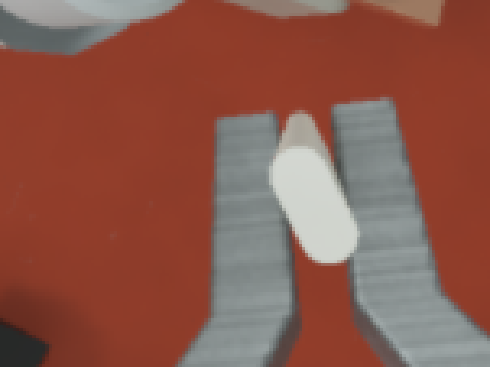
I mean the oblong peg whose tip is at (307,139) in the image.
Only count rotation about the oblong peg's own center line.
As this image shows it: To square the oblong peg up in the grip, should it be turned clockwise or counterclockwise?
clockwise
